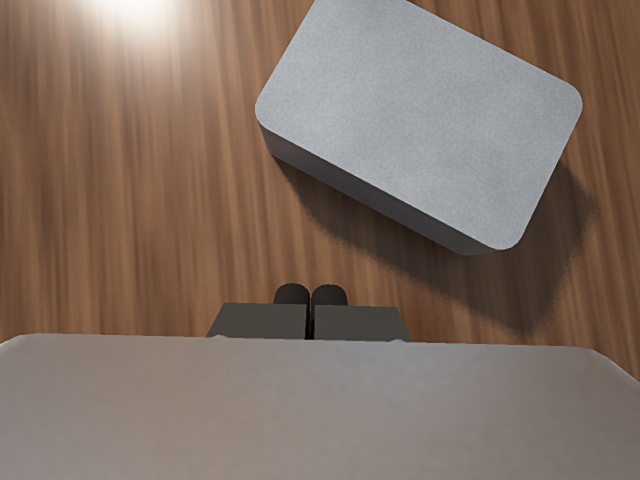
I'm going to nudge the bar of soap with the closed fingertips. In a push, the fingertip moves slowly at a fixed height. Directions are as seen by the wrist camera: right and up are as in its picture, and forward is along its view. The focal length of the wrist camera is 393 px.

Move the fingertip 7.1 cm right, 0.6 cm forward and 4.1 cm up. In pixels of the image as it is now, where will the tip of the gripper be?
(523, 172)

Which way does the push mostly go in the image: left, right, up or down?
right

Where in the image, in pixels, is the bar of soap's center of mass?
(409, 123)

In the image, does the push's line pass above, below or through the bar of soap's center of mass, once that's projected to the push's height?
Below it

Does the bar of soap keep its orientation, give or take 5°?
No

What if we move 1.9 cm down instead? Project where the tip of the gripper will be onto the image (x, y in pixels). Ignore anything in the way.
(310, 358)
